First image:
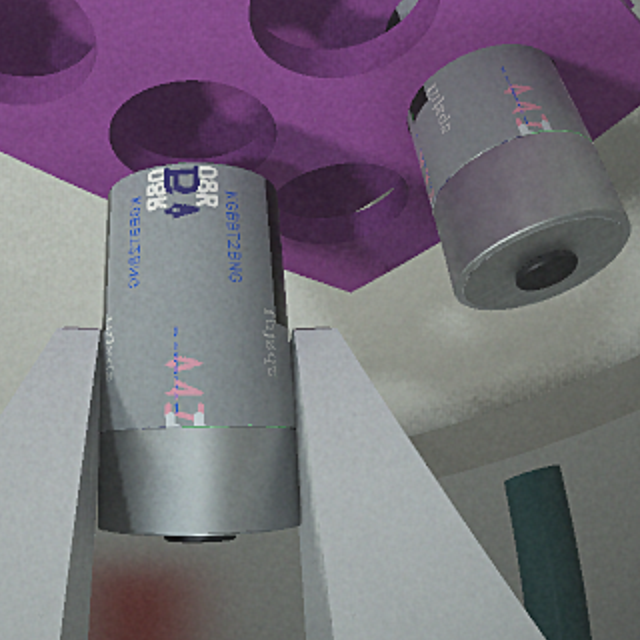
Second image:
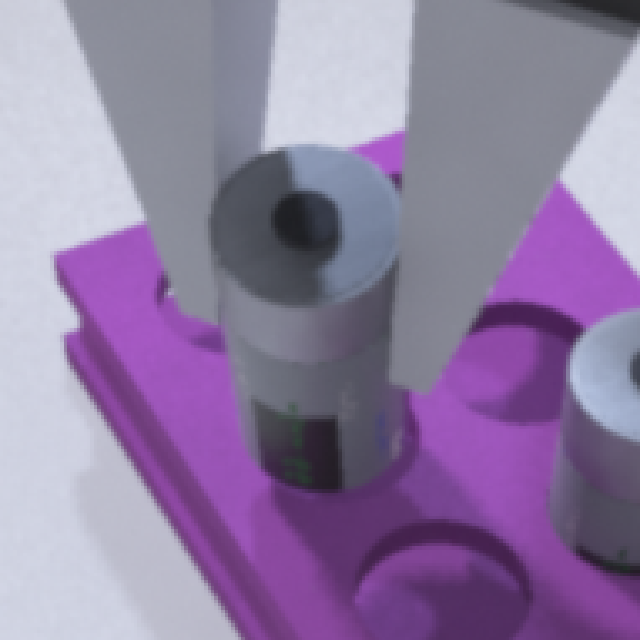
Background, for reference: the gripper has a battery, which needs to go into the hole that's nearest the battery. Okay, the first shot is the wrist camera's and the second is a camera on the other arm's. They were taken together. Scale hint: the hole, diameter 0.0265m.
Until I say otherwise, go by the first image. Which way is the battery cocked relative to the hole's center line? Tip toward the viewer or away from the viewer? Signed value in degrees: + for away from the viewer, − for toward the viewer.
-10

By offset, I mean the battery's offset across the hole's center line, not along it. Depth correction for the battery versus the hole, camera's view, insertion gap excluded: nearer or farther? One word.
nearer

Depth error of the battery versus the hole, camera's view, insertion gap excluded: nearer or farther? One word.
farther
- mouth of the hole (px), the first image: (192, 138)
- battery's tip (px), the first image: (192, 199)
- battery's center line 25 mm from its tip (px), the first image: (195, 357)
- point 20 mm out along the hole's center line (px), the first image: (193, 247)
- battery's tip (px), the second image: (324, 418)
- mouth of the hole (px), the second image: (335, 435)
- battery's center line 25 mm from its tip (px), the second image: (316, 327)
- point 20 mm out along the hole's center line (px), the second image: (338, 348)
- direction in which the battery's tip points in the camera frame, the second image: [0.01, 0.42, 0.91]
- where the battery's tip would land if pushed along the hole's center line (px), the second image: (324, 455)
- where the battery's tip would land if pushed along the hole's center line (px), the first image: (192, 155)

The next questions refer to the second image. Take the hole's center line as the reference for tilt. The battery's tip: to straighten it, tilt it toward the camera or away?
Toward, by 10°.

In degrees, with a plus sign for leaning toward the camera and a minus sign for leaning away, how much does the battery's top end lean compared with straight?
+10°
